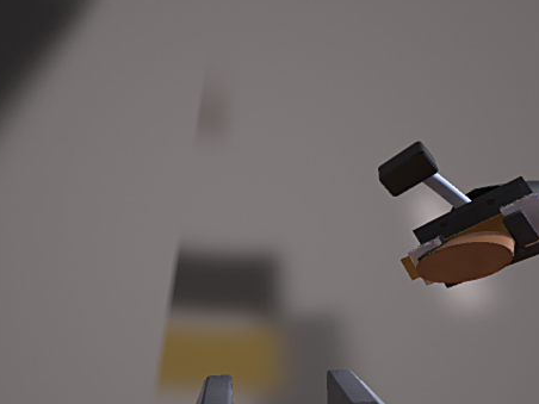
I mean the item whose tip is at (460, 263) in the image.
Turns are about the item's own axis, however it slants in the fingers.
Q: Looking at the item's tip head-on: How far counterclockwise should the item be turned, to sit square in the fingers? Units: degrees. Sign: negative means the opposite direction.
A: 12
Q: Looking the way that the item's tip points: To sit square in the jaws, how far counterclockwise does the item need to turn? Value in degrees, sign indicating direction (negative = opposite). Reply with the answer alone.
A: -12
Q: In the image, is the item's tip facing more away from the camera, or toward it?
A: Toward
